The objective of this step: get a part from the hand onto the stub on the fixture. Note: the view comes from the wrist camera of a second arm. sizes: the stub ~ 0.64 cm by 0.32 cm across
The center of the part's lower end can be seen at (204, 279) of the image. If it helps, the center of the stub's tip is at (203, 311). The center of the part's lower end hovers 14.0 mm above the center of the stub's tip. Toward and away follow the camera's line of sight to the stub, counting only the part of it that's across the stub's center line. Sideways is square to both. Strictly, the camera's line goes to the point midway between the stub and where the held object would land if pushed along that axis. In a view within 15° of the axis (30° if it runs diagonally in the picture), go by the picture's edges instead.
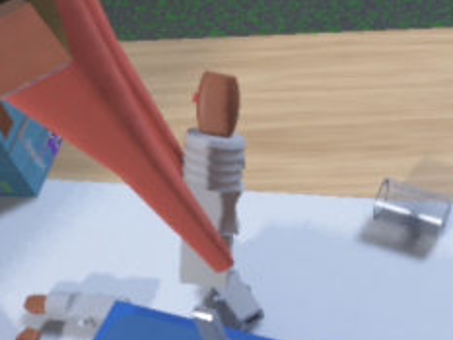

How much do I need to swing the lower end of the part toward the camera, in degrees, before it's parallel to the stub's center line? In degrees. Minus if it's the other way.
-23.6
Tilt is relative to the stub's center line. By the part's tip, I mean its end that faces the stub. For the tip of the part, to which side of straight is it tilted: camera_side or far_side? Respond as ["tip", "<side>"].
["tip", "camera_side"]
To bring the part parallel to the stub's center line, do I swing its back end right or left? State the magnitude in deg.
Left, 23.4°
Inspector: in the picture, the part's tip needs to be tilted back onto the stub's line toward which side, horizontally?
Right
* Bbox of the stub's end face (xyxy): [192, 305, 214, 316]
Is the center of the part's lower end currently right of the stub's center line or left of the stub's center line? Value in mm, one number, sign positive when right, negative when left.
3.4
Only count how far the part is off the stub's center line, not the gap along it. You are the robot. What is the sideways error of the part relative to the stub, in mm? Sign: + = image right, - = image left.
+3.4 mm
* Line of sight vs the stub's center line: 35.4°
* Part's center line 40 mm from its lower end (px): (217, 110)
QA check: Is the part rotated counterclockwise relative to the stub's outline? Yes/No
Yes
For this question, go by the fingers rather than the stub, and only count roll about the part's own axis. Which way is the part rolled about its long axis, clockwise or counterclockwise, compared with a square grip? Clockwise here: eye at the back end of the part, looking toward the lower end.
Clockwise
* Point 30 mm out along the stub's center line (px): (172, 239)
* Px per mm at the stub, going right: 3.8
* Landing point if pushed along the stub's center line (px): (216, 309)
